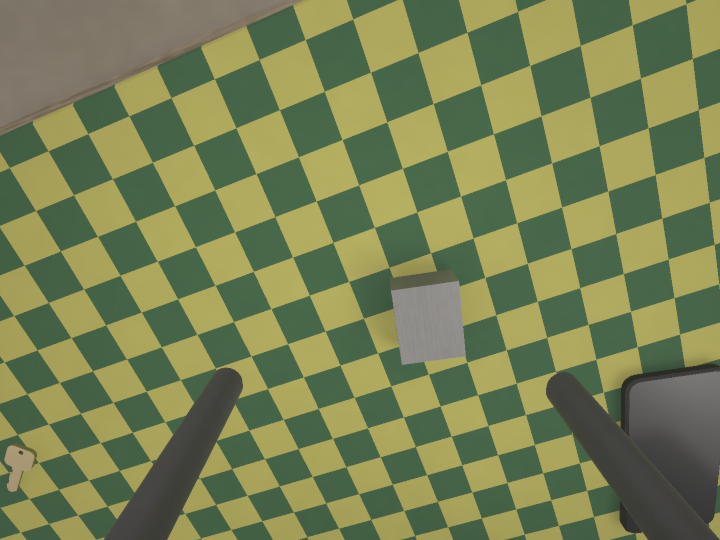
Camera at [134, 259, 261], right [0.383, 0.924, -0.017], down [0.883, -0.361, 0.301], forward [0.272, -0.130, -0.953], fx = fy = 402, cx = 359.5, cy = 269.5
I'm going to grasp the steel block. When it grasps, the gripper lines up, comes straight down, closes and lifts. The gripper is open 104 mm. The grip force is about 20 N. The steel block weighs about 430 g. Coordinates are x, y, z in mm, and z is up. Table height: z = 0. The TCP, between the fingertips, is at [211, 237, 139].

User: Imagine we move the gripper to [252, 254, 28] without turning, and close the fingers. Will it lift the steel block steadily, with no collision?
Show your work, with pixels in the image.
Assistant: Open fingertips: [348, 325] and [513, 327]
Their height above the table: 28 mm
Way in: clear.
Between the pads: nothing. They close 4 mm short of it.
Answer: No.

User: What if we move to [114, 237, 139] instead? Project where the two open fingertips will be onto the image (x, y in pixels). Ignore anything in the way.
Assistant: [84, 101] and [453, 103]

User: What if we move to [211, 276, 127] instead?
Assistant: [346, 327] and [633, 330]

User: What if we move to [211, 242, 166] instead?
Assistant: [229, 429] and [600, 435]

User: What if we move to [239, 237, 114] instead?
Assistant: [291, 399] and [535, 403]

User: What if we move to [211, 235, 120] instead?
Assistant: [253, 355] and [518, 358]

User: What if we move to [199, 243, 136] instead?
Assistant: [245, 341] and [548, 345]

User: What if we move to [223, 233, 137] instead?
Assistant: [249, 407] and [538, 411]

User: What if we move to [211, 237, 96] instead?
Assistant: [271, 326] and [503, 329]
